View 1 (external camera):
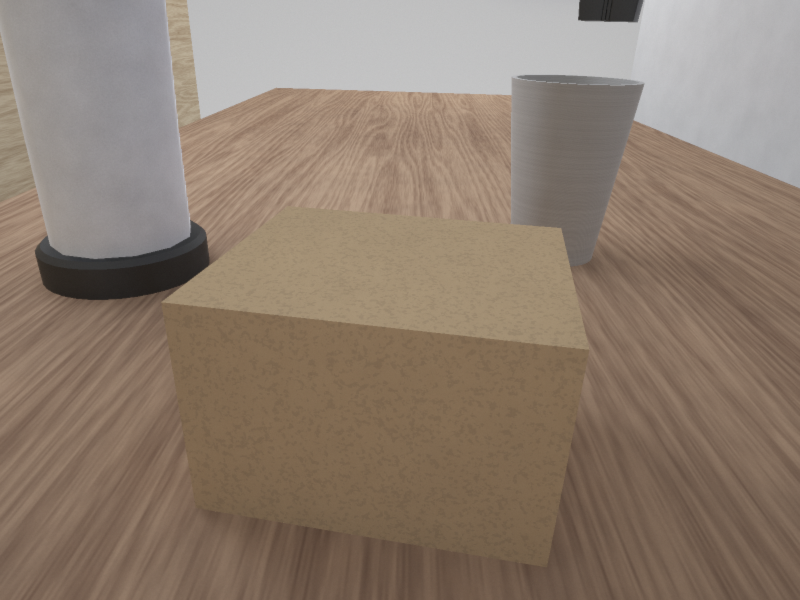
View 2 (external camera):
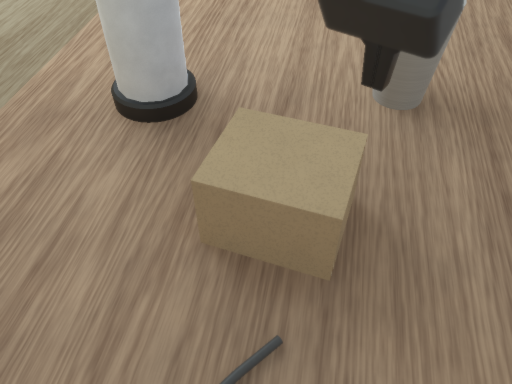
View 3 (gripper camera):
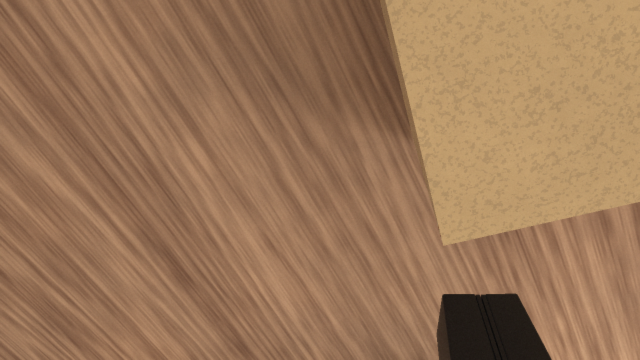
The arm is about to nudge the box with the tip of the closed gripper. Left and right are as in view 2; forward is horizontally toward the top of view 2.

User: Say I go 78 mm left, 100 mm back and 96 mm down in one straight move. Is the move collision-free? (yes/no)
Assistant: yes
